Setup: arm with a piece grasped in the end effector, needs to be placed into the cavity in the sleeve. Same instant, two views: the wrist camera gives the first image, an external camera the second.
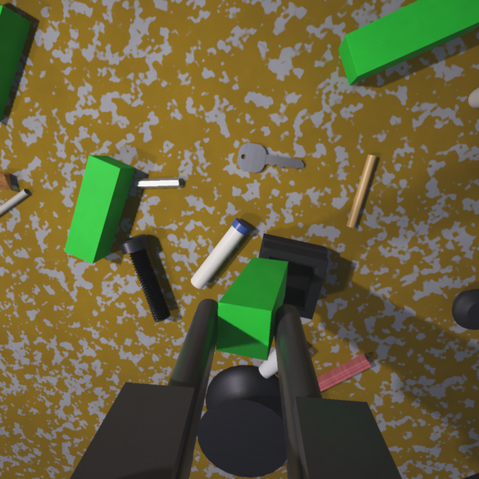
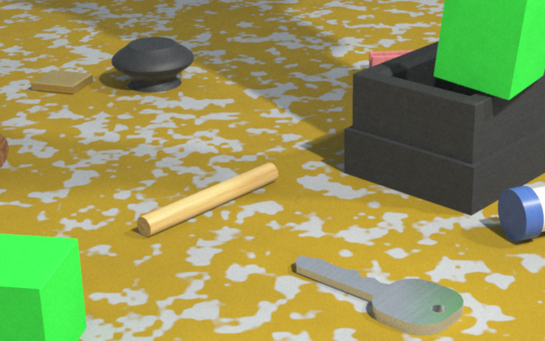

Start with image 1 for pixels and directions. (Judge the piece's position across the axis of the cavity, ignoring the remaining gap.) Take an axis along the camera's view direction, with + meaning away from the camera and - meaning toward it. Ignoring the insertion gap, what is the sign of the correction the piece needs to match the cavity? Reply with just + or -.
+

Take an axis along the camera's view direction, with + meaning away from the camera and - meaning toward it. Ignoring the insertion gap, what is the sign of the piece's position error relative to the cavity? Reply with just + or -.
-

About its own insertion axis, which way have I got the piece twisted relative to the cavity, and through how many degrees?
Counterclockwise, through 8 degrees.

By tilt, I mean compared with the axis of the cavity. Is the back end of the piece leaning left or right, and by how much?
Left, 7°

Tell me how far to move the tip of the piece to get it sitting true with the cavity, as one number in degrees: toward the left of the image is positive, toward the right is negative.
7°

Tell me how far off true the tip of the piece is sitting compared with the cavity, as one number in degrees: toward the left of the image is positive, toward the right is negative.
-7°

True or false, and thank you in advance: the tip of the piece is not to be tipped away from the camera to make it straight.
True

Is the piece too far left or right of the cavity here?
left

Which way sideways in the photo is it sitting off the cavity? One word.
left
